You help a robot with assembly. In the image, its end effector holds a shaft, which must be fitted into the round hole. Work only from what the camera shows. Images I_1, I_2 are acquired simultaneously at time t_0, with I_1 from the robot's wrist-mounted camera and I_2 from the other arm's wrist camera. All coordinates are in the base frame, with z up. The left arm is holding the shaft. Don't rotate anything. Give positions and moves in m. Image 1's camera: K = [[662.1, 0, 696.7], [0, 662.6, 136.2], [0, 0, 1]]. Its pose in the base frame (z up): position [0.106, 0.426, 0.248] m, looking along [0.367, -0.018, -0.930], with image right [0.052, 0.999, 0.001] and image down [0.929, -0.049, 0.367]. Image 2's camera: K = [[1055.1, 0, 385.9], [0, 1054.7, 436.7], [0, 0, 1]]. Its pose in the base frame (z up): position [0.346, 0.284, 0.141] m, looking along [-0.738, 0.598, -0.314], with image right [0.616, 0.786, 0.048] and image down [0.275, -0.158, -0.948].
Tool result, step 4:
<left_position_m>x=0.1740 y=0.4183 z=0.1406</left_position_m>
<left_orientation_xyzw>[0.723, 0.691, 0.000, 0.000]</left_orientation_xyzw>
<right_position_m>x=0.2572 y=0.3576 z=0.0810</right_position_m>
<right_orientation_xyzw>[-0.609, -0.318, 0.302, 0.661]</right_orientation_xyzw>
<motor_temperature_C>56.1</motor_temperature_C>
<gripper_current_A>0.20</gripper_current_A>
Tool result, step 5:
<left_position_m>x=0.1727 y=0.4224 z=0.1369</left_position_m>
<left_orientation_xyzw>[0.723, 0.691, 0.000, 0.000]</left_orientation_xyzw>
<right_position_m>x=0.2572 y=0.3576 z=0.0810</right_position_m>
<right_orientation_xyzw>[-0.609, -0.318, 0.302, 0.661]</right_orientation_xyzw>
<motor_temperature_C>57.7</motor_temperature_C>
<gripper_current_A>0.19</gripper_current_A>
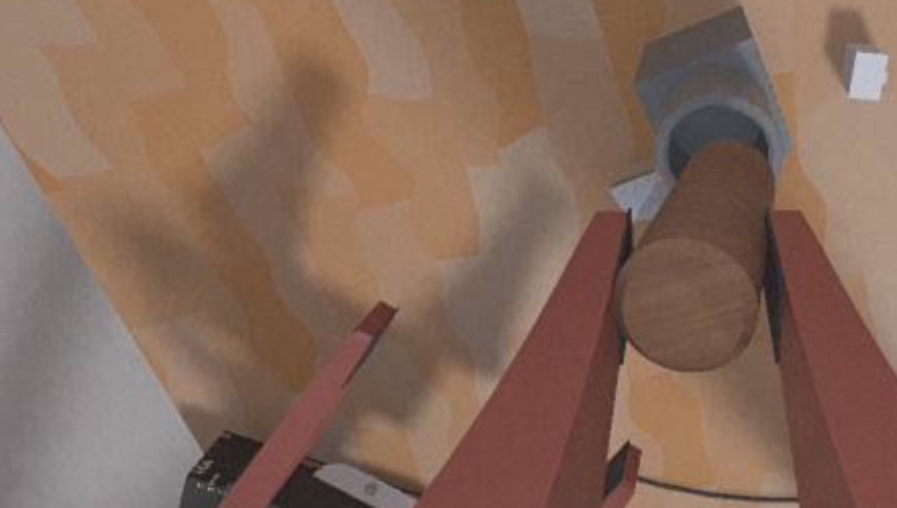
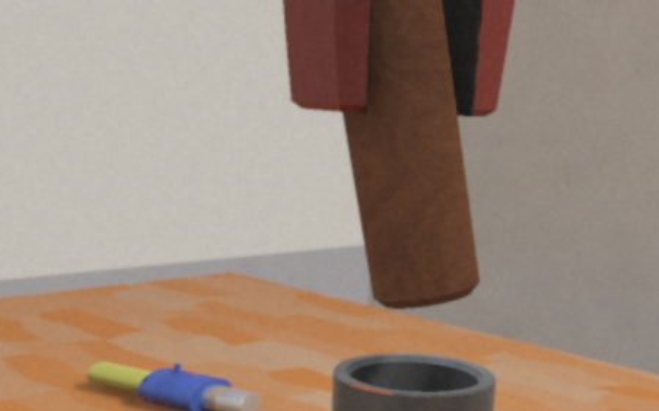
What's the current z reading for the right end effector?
0.0810 m

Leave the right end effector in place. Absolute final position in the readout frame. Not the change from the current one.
x=0.2572 y=0.3576 z=0.0810

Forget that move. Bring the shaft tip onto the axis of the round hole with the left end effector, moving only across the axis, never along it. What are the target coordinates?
x=0.1727 y=0.4200 z=0.1369
